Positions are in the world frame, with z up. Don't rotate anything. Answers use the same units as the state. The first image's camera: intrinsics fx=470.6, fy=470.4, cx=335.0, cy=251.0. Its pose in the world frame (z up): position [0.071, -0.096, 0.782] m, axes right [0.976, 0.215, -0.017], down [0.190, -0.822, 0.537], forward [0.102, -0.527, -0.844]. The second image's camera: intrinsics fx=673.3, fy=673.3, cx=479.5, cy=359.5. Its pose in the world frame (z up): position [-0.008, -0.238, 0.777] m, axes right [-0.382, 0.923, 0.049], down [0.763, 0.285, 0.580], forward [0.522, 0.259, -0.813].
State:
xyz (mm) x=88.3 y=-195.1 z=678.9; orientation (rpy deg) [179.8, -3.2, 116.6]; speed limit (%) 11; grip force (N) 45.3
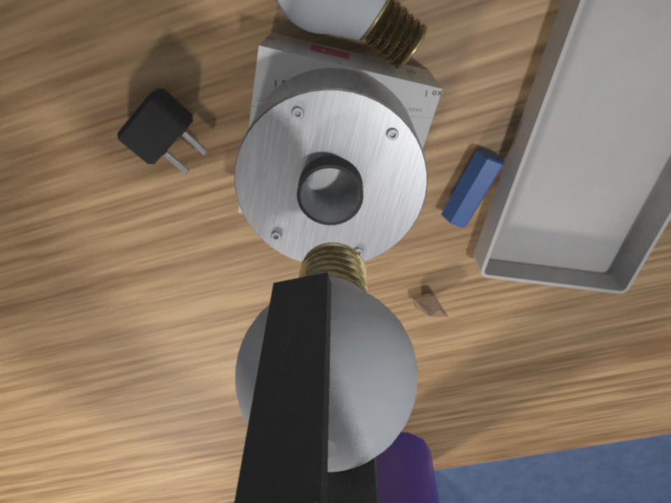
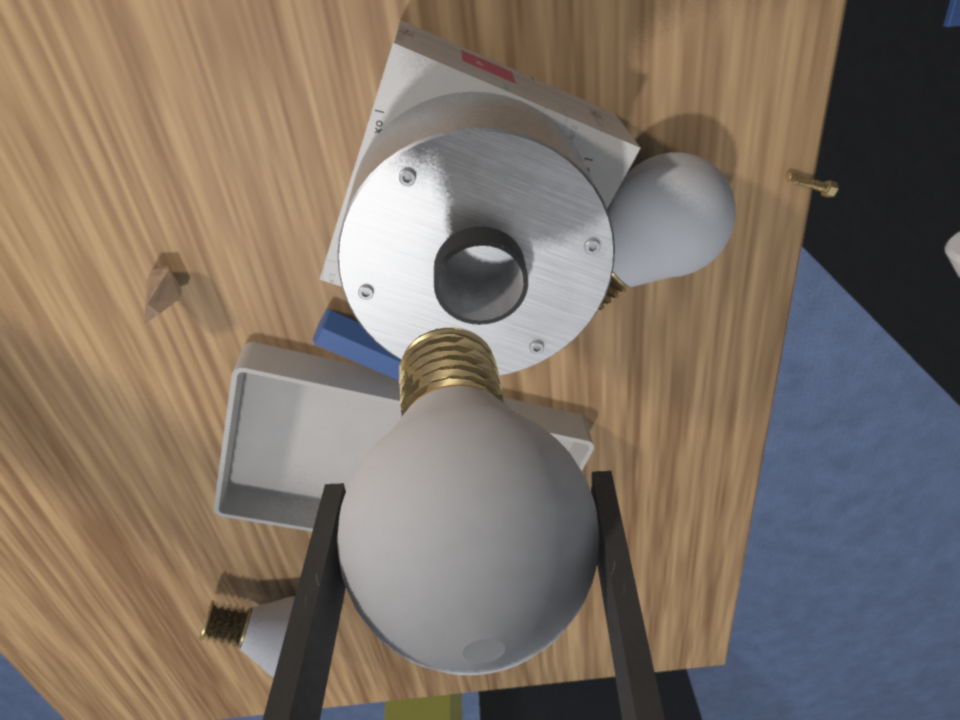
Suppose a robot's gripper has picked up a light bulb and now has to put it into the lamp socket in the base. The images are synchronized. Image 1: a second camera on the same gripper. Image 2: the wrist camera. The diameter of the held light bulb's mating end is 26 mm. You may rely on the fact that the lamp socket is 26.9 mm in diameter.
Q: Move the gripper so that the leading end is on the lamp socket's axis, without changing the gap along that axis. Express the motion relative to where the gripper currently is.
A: x=-4.6 y=10.2 z=0.0

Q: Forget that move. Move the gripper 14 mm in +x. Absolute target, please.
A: x=102.3 y=-195.1 z=678.9
